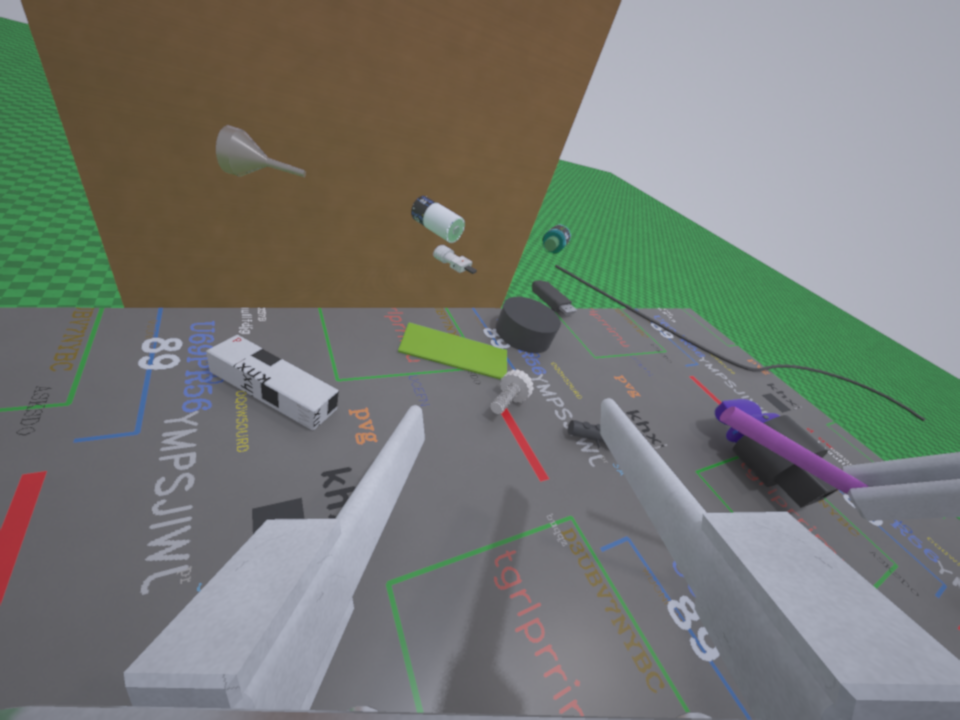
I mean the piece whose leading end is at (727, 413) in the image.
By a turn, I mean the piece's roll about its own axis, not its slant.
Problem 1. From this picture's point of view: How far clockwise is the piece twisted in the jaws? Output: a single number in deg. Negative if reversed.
-20
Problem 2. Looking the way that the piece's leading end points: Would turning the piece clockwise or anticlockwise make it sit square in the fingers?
anticlockwise
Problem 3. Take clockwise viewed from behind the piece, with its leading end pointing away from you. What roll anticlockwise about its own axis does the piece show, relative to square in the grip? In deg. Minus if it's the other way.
-20
